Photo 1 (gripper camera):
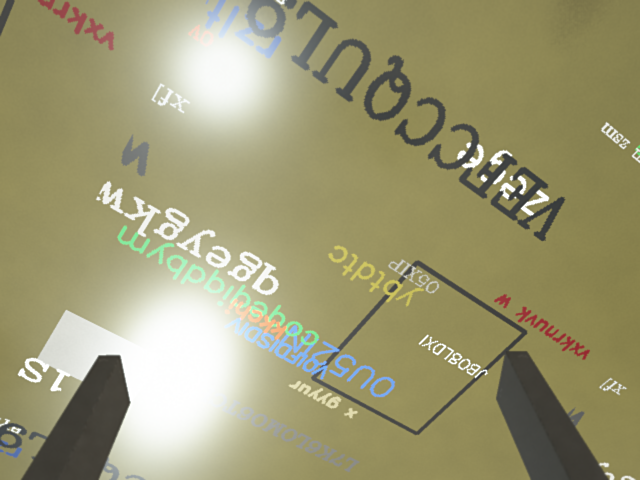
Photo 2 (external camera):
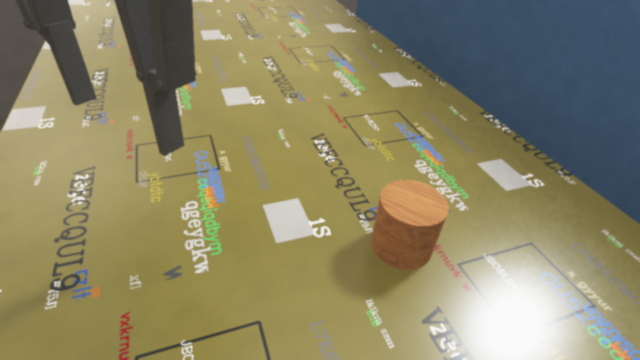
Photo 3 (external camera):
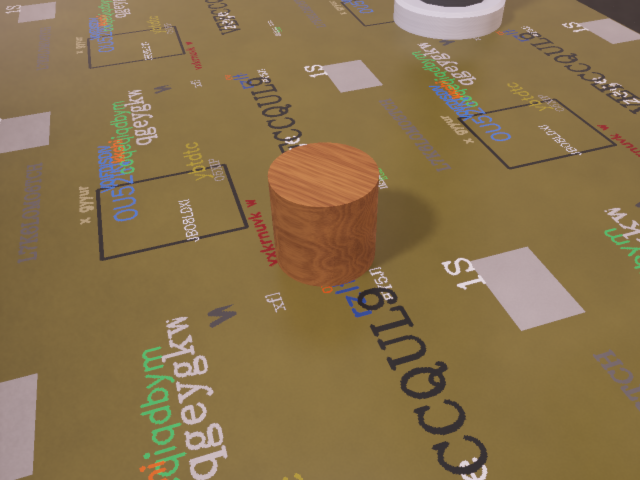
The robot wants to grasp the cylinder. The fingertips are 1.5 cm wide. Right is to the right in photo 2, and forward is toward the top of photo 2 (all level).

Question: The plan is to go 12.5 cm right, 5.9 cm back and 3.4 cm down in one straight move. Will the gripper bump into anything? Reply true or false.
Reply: false
